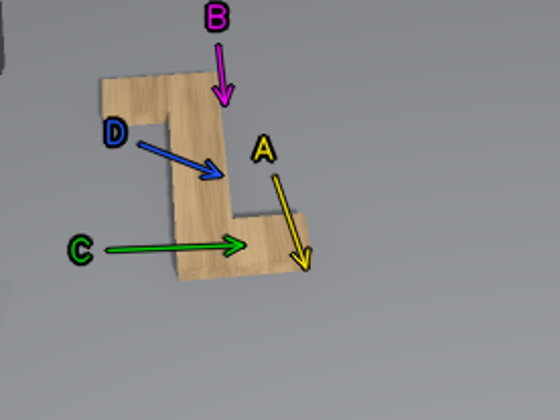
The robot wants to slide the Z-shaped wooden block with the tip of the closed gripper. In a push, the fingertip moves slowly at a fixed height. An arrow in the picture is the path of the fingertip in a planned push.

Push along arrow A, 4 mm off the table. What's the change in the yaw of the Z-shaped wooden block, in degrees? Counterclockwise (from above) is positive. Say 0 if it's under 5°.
-12
